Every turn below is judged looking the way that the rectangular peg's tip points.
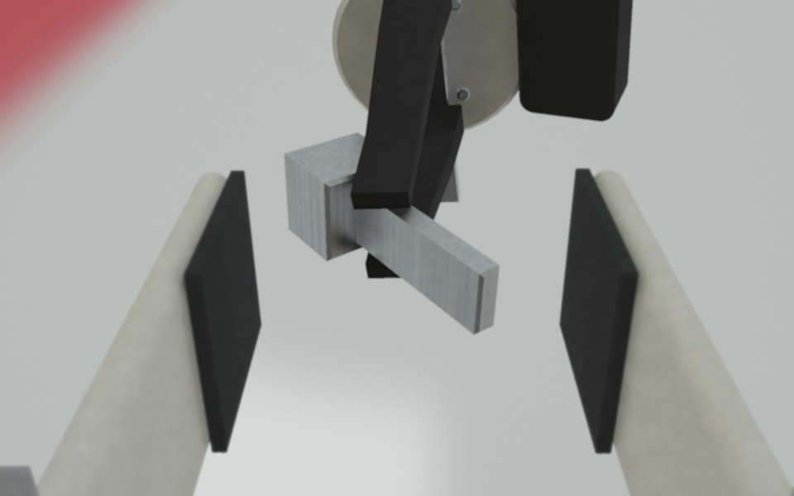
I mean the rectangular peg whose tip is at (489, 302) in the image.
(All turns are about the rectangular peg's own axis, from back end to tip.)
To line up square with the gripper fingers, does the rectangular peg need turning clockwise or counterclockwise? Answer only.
Clockwise
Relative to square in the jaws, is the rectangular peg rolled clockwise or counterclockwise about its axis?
Counterclockwise
